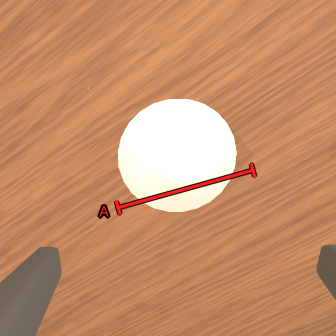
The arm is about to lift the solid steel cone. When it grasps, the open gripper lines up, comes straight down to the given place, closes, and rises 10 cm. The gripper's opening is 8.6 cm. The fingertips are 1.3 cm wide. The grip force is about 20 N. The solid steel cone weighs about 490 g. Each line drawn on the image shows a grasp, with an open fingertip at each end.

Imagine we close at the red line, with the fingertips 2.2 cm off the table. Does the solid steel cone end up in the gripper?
No.
